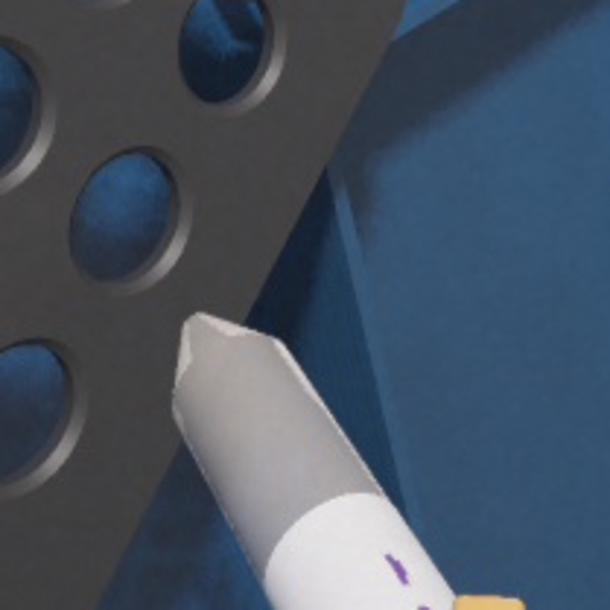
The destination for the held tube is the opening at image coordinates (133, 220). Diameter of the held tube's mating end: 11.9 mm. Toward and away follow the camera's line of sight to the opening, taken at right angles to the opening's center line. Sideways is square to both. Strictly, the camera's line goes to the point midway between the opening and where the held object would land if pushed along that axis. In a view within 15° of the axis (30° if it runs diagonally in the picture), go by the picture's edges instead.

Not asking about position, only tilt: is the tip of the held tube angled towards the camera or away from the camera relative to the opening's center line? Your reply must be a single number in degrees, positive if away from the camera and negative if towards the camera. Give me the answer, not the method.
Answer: 11

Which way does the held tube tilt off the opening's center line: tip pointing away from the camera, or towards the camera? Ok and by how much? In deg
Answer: 11 deg away

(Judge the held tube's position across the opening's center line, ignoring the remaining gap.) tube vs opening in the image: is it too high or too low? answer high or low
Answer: low

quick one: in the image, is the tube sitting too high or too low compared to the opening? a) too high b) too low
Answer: b
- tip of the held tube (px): (197, 326)
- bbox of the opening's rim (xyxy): [77, 155, 186, 286]
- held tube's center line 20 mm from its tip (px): (270, 450)
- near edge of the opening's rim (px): (84, 201)
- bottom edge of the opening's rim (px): (107, 284)
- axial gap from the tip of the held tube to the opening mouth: 12 mm
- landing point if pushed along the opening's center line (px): (125, 298)
